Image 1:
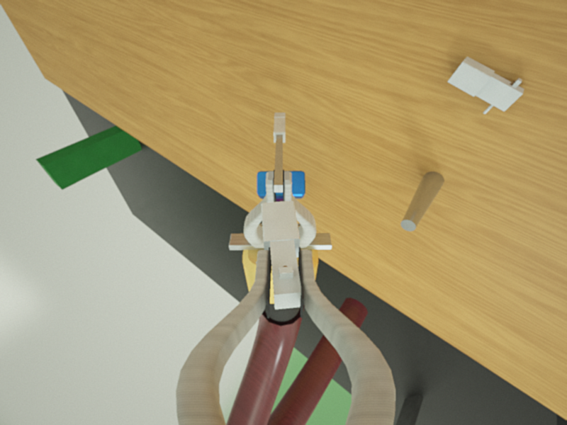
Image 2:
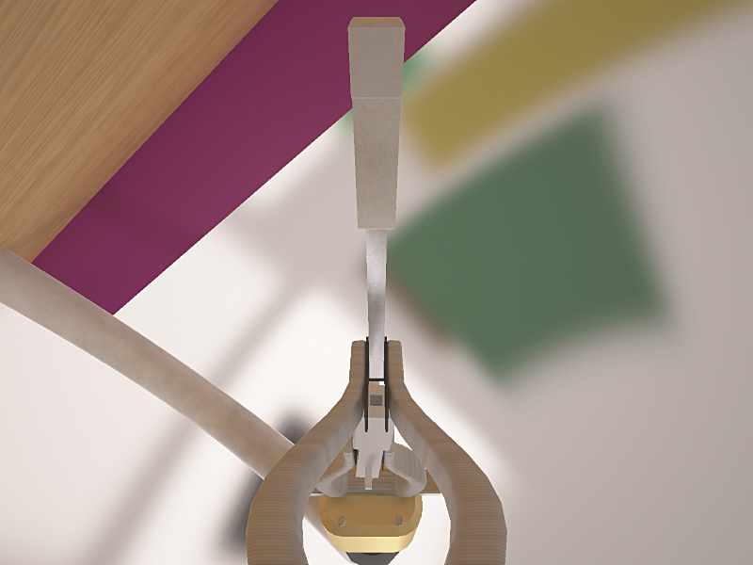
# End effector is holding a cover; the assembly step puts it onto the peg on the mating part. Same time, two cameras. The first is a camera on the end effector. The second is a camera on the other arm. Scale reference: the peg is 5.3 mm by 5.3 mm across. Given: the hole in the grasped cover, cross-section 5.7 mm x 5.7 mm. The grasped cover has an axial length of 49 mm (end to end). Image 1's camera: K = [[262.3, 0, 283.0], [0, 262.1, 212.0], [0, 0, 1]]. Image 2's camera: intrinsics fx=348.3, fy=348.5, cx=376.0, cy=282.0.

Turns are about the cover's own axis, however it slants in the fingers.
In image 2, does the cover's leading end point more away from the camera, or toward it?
toward
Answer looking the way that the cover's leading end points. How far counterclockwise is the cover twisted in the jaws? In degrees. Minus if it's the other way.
0
